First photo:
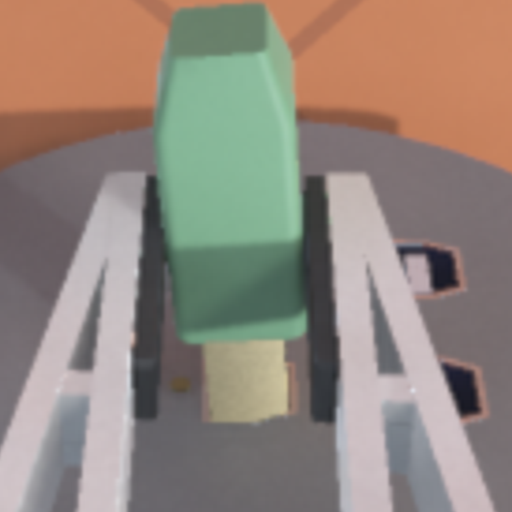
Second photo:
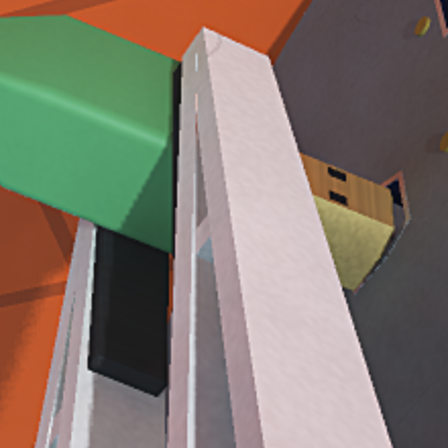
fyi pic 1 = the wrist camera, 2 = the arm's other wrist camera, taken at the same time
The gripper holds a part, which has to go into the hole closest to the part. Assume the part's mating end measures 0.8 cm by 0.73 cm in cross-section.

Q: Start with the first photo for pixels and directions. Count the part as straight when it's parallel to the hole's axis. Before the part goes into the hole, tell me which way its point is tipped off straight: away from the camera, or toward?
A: Toward

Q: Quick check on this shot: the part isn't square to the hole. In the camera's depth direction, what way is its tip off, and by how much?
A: Toward the camera, 3.0°

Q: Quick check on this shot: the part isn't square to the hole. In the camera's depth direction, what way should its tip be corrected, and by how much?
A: Away from the camera, 3.0°

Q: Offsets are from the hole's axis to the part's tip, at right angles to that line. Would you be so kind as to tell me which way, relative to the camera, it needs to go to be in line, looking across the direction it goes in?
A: Away from the camera

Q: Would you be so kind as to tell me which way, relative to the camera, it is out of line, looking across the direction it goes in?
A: Toward the camera

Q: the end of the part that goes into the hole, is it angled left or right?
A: right

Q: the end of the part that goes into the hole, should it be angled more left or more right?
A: left

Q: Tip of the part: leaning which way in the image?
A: Right
